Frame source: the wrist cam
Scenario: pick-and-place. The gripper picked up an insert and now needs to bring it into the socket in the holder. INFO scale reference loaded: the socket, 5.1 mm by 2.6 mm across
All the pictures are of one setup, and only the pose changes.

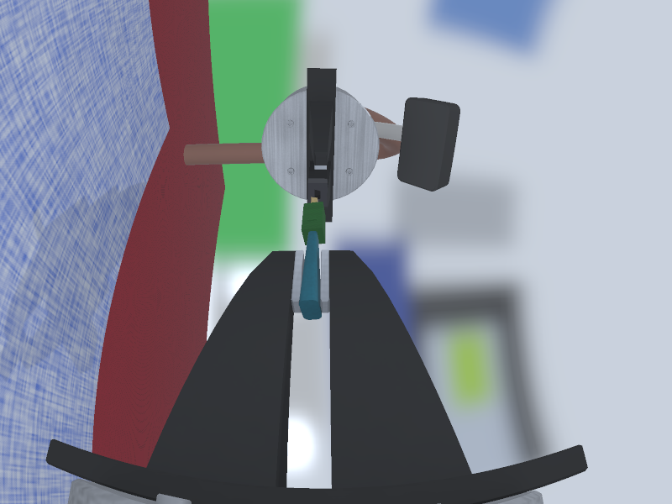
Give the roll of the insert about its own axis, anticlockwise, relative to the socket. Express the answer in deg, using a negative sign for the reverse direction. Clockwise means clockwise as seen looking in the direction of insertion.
9
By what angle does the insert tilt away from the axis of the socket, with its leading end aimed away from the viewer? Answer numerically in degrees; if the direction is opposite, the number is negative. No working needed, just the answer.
-13
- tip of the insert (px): (315, 201)
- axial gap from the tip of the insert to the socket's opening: 30.3 mm

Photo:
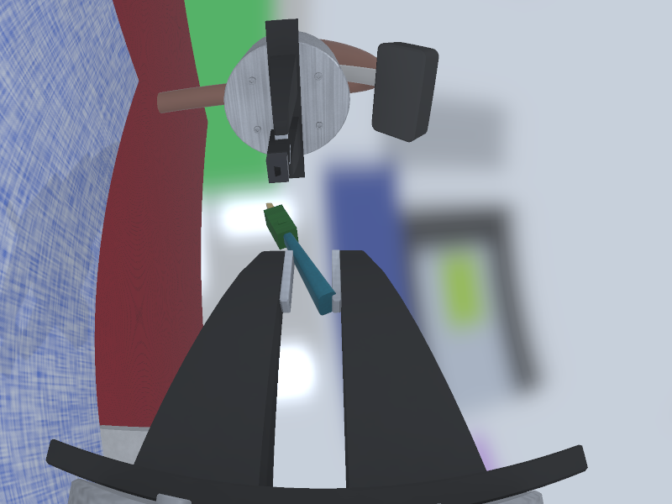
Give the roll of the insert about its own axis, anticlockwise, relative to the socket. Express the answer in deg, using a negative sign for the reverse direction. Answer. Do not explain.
1
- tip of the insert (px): (269, 207)
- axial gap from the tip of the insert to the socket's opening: 27.7 mm

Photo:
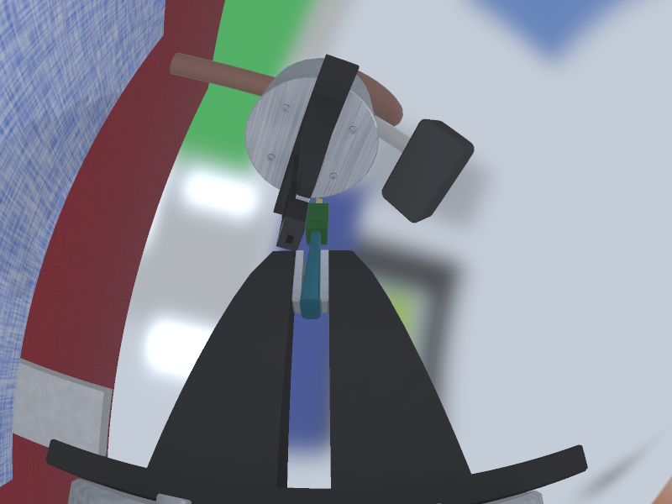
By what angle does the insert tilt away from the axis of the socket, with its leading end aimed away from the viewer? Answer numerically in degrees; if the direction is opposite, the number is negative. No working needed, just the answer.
0
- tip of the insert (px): (319, 202)
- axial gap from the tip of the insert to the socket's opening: 1.1 mm

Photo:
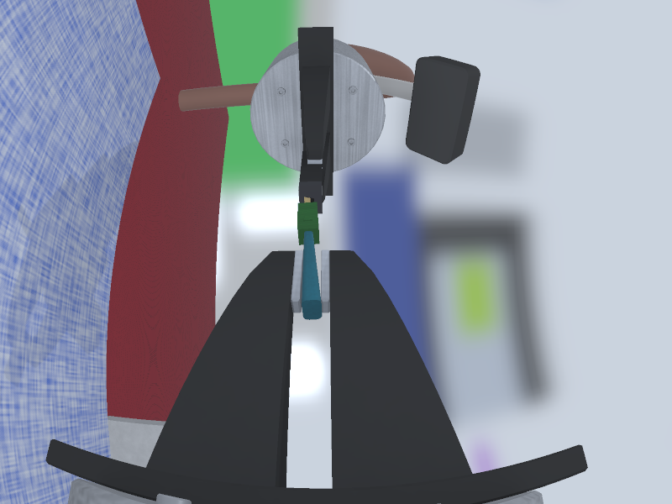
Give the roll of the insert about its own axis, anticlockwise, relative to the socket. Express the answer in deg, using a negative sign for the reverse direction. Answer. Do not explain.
0
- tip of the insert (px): (307, 201)
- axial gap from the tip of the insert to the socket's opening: 8.0 mm

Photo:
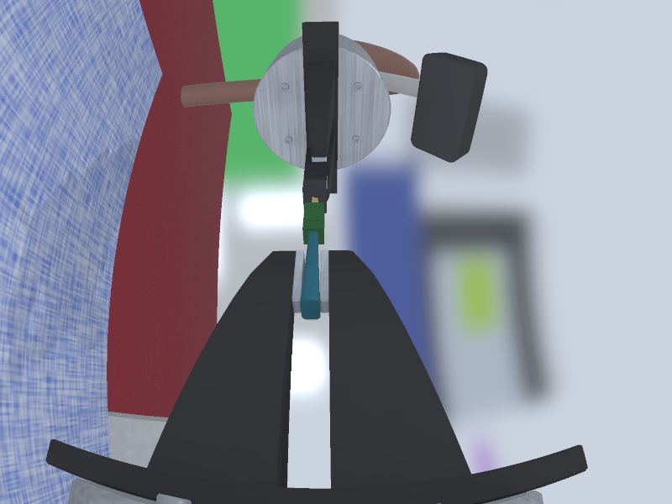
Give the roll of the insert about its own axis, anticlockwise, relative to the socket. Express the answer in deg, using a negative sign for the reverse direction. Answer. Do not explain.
0
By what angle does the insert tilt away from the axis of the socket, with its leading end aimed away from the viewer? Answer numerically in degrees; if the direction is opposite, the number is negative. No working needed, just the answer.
1
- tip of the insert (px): (315, 201)
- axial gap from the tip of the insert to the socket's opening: 5.2 mm

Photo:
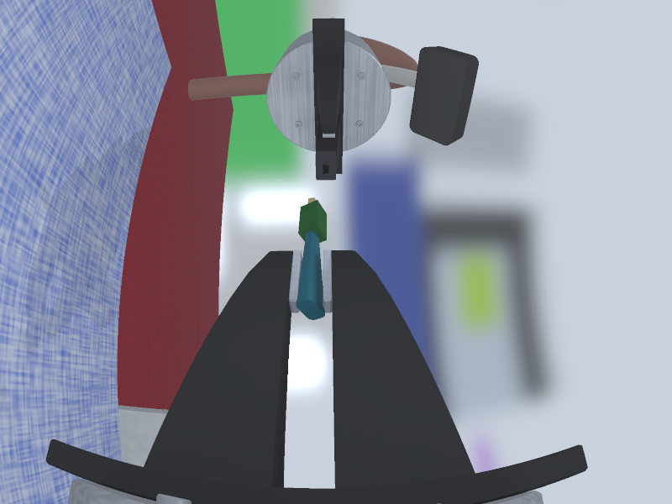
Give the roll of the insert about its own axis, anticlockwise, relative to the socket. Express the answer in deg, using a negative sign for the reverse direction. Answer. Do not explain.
27
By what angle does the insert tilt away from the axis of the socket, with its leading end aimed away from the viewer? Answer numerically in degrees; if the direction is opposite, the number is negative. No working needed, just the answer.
1
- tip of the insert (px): (313, 201)
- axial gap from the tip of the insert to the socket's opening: 29.9 mm
